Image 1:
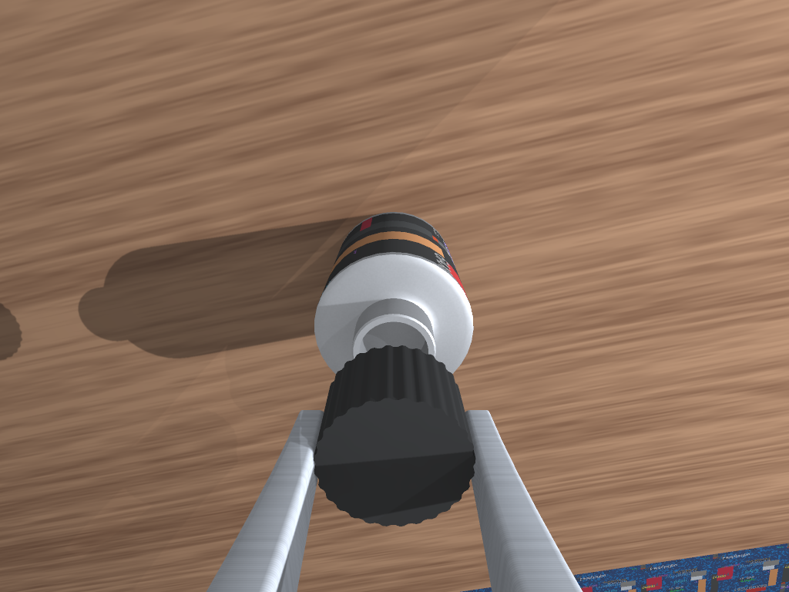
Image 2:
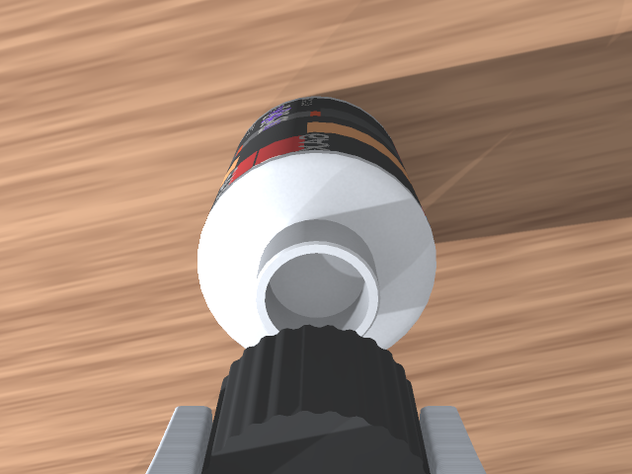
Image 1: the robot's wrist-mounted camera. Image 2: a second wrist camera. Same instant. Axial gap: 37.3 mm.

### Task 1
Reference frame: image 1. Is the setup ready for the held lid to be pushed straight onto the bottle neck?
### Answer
No. Move the held lid 4 mm further from the camera. Then slide it straight on.
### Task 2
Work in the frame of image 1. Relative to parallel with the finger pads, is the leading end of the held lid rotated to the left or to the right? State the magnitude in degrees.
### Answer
0 deg
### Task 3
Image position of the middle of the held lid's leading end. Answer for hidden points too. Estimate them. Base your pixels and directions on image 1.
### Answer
(394, 404)
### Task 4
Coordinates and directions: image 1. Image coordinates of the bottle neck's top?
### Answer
(393, 353)
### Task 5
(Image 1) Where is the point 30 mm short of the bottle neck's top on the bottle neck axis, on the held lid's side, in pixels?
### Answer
(393, 401)
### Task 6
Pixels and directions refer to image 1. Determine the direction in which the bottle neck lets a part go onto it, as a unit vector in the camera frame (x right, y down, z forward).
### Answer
[0.00, -0.38, 0.92]
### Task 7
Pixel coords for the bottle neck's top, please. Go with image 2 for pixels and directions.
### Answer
(317, 300)
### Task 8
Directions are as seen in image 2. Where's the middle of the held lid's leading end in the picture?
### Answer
(316, 408)
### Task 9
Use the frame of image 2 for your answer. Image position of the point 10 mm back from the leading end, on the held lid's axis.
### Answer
(316, 443)
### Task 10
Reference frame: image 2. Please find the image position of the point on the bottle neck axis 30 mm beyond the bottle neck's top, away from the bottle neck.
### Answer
(317, 369)
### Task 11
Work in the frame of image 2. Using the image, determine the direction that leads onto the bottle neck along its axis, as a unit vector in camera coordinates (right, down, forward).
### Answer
[0.00, -0.38, 0.92]
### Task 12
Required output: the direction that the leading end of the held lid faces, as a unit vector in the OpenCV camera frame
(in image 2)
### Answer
[0.01, -0.40, 0.92]
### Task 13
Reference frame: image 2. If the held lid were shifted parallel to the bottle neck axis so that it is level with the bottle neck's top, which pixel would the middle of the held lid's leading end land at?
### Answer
(316, 316)
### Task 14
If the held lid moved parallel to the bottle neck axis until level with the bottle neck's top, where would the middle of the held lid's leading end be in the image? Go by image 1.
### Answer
(394, 342)
